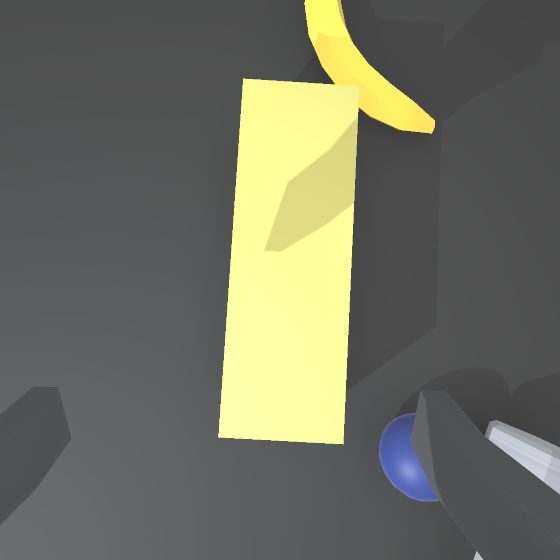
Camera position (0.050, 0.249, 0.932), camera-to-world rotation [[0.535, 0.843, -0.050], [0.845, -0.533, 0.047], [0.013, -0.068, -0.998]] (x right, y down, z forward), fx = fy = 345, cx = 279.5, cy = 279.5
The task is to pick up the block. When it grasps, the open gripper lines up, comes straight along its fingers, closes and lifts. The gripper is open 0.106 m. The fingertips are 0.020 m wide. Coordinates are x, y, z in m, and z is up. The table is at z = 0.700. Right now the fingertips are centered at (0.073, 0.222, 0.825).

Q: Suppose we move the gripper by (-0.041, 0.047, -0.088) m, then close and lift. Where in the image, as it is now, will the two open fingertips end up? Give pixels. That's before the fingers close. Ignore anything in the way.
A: (195, 255) and (381, 258)

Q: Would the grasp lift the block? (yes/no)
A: yes

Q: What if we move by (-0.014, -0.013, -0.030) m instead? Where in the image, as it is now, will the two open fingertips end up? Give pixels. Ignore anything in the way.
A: (66, 377) and (338, 379)

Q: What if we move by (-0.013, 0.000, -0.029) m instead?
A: (94, 361) and (367, 364)

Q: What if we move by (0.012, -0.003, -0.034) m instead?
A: (127, 417) and (392, 419)

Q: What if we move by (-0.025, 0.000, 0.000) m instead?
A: (23, 343) and (369, 346)

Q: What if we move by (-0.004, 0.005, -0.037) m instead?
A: (125, 371) and (383, 374)

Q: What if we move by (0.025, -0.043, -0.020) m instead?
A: (29, 525) and (331, 527)
